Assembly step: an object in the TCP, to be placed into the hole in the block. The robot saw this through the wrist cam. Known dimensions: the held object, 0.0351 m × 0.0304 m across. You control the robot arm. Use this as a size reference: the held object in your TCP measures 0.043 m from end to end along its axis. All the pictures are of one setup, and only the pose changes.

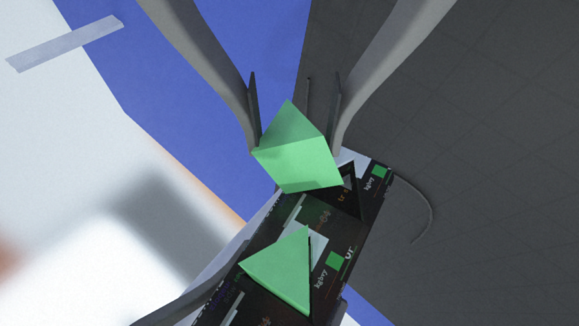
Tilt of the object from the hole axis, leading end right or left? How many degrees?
Right, 18.6°

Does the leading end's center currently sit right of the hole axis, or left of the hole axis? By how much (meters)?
Left, 0.015 m

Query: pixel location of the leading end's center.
(313, 174)

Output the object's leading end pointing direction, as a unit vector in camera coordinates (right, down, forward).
[0.37, 0.53, 0.76]

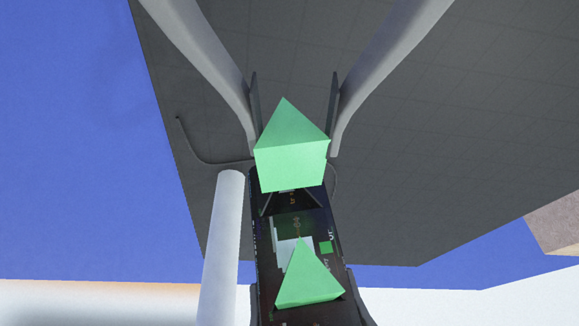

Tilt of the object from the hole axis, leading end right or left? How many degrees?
0.0°

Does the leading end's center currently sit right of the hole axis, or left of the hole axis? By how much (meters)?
0.000 m

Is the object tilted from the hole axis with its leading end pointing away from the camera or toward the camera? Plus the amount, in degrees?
0.0°

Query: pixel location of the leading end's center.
(289, 174)

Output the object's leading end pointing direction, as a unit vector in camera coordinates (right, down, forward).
[0.00, 0.53, 0.85]

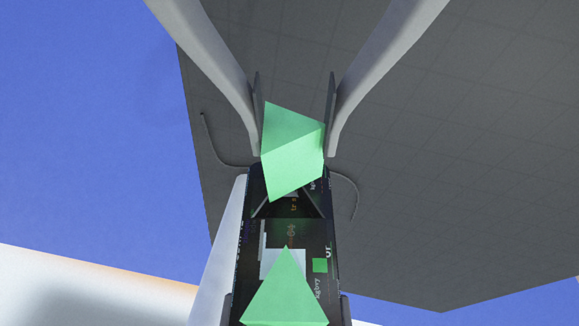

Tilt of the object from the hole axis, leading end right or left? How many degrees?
Right, 0.6°

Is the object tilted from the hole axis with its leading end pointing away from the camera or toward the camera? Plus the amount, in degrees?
Away, 0.4°

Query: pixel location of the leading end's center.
(287, 176)

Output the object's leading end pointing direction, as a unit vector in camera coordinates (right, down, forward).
[0.03, 0.58, 0.82]
